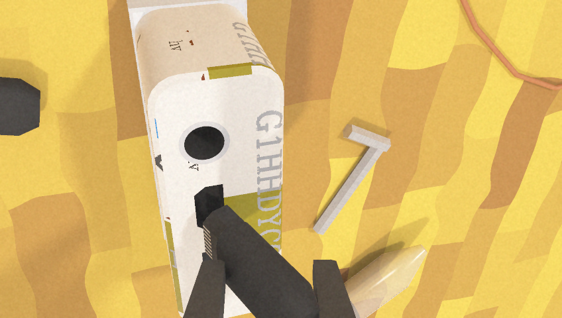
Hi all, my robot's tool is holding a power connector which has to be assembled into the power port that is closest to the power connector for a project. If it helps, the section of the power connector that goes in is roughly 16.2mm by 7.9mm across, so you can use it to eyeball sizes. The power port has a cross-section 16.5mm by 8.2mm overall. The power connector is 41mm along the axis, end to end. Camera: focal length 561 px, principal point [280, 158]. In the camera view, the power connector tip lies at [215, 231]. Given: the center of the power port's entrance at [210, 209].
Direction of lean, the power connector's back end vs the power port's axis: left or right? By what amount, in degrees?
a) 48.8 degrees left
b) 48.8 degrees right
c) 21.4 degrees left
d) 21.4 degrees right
d

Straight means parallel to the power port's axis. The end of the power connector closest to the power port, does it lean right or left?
It leans left.

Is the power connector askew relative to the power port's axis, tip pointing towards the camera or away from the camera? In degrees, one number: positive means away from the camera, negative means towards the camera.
-3.5

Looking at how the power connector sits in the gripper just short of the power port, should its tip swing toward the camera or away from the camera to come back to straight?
Its tip should swing 3.5° away from the camera.

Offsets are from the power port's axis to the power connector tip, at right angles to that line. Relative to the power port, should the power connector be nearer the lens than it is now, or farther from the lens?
Nearer

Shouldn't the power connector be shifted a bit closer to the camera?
Yes

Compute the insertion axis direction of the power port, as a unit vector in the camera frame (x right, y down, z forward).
[-0.27, -0.57, 0.77]

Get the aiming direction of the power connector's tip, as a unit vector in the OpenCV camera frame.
[-0.61, -0.48, 0.63]

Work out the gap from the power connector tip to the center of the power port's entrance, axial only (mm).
6 mm

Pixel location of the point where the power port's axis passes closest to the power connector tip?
[213, 222]

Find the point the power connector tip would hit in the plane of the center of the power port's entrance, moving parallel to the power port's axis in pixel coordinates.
[212, 217]
